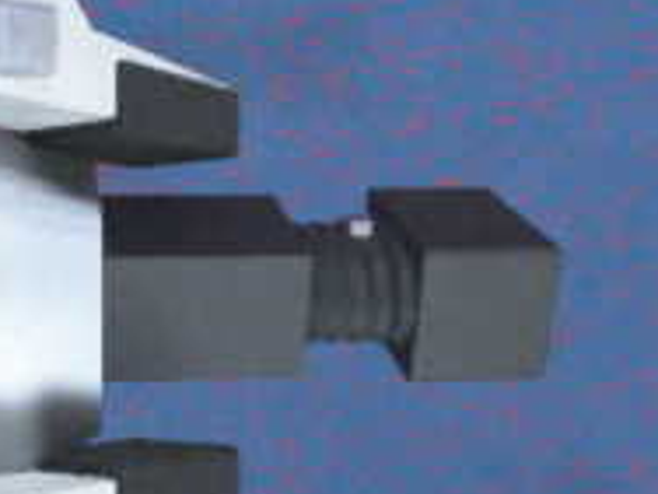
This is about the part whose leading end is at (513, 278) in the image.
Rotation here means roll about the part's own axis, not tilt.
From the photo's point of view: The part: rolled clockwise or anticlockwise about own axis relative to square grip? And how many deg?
23 degrees clockwise
